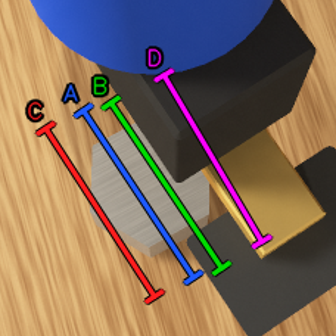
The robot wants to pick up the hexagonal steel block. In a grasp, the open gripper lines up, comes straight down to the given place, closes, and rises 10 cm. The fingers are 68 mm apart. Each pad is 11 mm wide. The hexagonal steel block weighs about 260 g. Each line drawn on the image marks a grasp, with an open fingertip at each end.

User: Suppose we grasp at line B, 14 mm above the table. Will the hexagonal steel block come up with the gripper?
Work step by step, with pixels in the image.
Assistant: Open fingertips: (111, 102) and (221, 268)
Way in: clear.
The fingers overlap it by 12 mm from their tips.
Width at the pads: 38 mm
Once gripped, the pads press on it head-on.
Weight: about 260 g
Center of mass: (151, 187), 5 mm horizontally from the middle of where it's gripped
The pads can hold that.
Answer: Yes
